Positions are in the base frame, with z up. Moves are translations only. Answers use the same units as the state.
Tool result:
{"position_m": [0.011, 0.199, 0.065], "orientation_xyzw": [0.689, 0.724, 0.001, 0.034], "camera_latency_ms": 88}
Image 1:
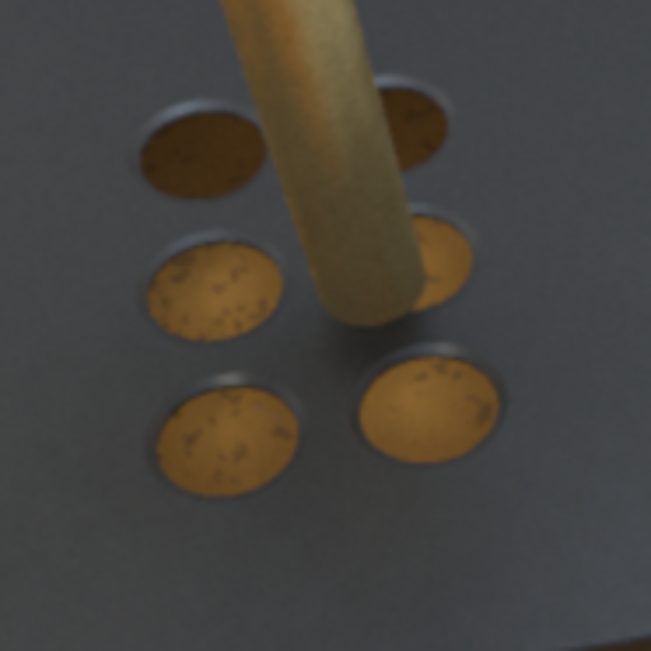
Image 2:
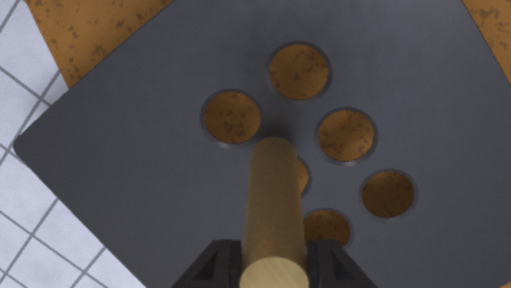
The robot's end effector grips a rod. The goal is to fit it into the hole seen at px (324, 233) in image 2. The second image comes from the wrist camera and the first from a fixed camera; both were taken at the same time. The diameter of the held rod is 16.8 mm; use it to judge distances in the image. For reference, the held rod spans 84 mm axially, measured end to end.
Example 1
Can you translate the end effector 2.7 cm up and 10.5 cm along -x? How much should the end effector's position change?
[-0.105, 0.000, 0.027]
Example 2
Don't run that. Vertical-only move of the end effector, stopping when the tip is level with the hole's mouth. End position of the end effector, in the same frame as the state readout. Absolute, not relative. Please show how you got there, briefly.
Now at [0.011, 0.199, 0.065]
Move by [0.000, 0.000, -0.008]
x: 0.011 + 0.000 = 0.011
y: 0.199 + 0.000 = 0.199
z: 0.065 - 0.008 = 0.057
So: [0.011, 0.199, 0.057]
